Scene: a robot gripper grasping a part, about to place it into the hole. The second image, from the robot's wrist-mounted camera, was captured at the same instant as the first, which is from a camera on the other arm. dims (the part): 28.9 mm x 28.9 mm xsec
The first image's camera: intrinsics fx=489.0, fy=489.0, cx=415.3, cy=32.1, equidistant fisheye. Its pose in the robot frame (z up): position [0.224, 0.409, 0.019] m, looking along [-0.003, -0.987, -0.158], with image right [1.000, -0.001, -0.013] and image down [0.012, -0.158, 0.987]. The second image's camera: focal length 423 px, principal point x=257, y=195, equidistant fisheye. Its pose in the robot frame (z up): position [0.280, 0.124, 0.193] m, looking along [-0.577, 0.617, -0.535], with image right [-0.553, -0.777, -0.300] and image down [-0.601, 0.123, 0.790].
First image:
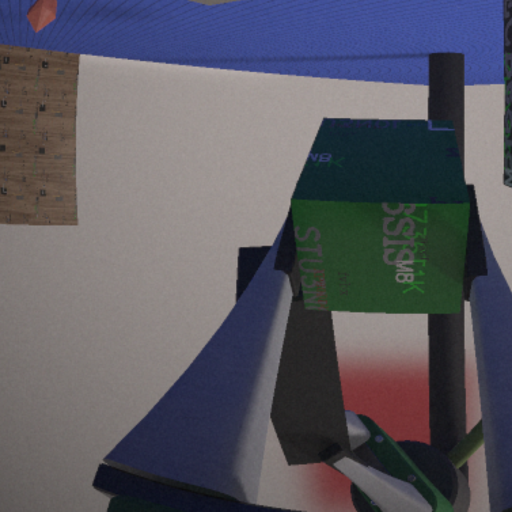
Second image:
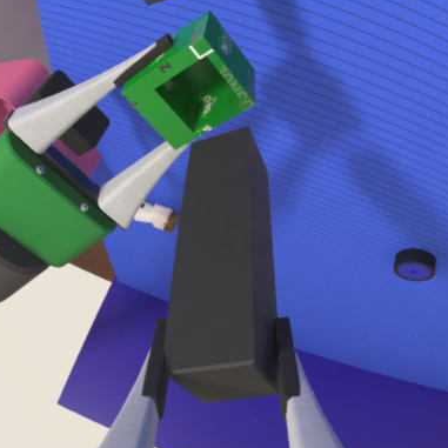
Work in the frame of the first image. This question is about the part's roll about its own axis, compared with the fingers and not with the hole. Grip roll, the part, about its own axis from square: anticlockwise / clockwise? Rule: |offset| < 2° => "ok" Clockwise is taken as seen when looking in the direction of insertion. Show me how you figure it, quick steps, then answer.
Across its leading end, its midline runs from x=239, y=272 to x=321, y=266
Square in the fingers, that would run from x=241, y=281 to x=317, y=258
So it's rolled about 20° anticlockwise
So: Anticlockwise

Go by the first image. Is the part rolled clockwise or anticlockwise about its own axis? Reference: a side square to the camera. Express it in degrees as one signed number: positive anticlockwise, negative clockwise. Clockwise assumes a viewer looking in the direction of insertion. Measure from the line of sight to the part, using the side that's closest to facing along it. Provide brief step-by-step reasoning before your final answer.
Across its leading end, its midline runs from x=239, y=272 to x=321, y=266
Square to the camera, that would run from x=239, y=274 to x=320, y=264
So it's rolled about 4° anticlockwise
So: 4

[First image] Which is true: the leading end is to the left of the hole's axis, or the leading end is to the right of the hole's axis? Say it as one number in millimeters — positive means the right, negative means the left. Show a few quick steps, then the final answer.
Leading end at x=280, y=269, hole at x=379, y=248
Gap along the axis ≈ 8.3 mm
Pushed straight in, it lands at x=277, y=250
Its miss has a component of 102.4 px to the left
Scale that way ≈ 3.17 px/mm
Offset = 102.4 / 3.17 = 32.3 mm
So: -32.3

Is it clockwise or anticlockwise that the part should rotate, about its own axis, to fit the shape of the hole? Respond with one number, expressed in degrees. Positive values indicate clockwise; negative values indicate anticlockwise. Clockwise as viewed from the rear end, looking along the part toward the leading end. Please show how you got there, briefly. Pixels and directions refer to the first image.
Across its leading end, its midline runs from x=239, y=272 to x=321, y=266
Matched to the hole, that would run from x=240, y=265 to x=321, y=273
So it's rolled about 14° clockwise
So: -14

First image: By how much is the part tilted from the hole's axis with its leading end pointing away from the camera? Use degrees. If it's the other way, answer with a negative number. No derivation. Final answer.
0
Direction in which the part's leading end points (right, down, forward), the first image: [0.02, -0.97, -0.24]
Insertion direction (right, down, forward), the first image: [0.02, -0.97, -0.23]
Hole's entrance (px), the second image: x=199, y=96
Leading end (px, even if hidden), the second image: x=230, y=156
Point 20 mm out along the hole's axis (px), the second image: x=194, y=119
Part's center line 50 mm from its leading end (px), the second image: x=227, y=233
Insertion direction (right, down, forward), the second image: [-0.02, -0.69, 0.72]
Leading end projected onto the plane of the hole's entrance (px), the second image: x=230, y=146
